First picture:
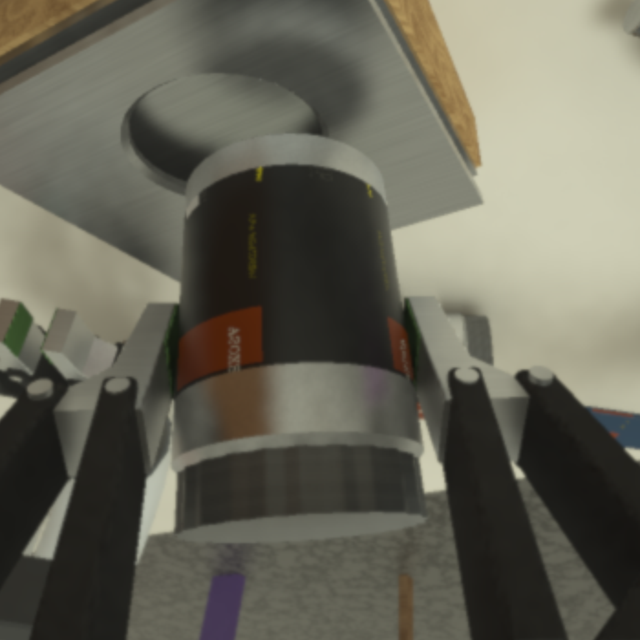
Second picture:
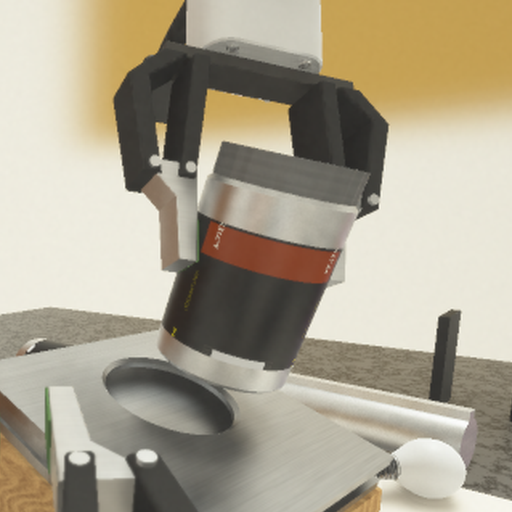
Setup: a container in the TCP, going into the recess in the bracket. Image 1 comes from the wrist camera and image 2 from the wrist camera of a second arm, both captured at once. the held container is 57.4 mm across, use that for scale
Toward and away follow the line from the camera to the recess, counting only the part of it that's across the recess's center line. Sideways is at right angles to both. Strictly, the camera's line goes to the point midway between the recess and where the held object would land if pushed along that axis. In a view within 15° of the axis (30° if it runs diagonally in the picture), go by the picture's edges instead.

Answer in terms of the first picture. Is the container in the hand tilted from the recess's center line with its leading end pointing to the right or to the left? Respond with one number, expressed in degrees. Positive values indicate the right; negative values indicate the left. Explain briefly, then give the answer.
Leading end at x=285, y=193
50 mm back along its center line: x=293, y=356
If it were straight, that would be at x=289, y=358
The difference has a component of 3.6 px to the right
At about 3.97 px/mm, that's 3.6 / 3.97 = 0.9 mm
Its back end leans asin(0.9 / 50) = 1° that way, so its leading end points to the left
So: -1
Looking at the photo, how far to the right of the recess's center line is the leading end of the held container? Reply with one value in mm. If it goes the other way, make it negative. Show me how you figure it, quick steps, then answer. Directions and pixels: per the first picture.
Leading end at x=285, y=193, recess at x=227, y=147
Gap along the axis ≈ 17.4 mm
Pushed straight in, it lands at x=284, y=146
Its miss has a component of 57.2 px to the right
Scale that way ≈ 3.27 px/mm
Offset = 57.2 / 3.27 = 17.5 mm
So: 17.5
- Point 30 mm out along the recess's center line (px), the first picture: x=224, y=232
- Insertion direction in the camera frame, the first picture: [-0.04, -0.87, 0.49]
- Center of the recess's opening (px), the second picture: x=170, y=391
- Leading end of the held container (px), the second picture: x=217, y=361
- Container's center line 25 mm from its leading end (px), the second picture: x=236, y=310
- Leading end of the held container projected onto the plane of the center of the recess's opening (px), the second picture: x=205, y=394
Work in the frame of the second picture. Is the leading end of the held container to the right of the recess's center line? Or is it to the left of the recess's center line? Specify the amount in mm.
14.9 mm right
